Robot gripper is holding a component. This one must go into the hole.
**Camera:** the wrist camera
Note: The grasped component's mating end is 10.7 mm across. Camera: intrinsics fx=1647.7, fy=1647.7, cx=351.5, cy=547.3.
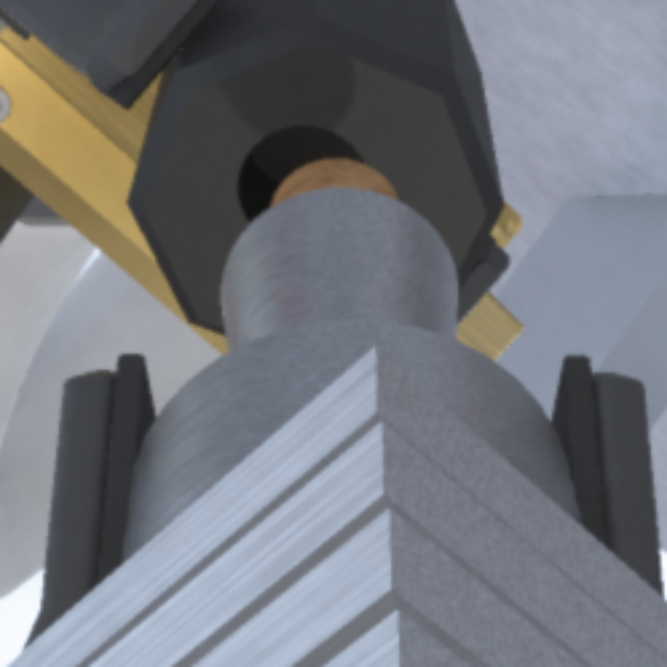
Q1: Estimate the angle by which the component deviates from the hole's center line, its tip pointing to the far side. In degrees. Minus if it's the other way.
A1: -1
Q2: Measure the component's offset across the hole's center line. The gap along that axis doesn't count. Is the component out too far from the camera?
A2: No
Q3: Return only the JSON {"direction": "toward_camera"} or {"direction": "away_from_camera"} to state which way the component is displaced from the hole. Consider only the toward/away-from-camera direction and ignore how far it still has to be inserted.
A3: {"direction": "toward_camera"}
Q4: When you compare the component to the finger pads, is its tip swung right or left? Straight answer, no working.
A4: Left
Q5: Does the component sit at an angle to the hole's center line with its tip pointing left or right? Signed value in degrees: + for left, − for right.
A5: +2
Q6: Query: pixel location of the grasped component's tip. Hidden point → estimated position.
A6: (335, 218)
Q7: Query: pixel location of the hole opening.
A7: (304, 189)
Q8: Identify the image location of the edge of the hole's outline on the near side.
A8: (306, 125)
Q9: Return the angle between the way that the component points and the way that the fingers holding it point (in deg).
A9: 24°
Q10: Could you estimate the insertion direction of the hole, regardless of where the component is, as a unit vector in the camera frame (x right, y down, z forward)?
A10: [0.00, -0.58, 0.81]
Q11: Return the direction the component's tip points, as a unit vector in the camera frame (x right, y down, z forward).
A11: [-0.03, -0.61, 0.79]
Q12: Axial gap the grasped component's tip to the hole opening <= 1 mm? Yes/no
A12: No
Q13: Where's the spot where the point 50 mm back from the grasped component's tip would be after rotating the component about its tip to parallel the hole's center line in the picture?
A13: (325, 592)
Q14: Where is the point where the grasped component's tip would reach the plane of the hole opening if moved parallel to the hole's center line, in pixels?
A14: (336, 165)
